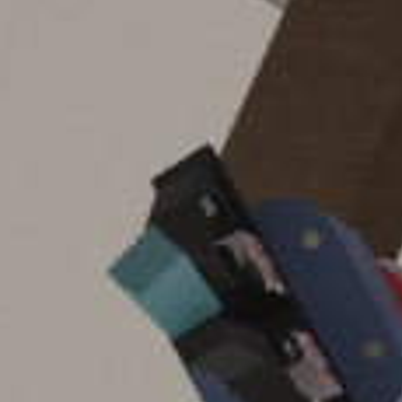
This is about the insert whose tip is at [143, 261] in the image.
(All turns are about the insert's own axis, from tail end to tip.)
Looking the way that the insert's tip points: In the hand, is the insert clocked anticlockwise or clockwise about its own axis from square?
clockwise
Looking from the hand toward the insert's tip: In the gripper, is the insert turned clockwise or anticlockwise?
clockwise
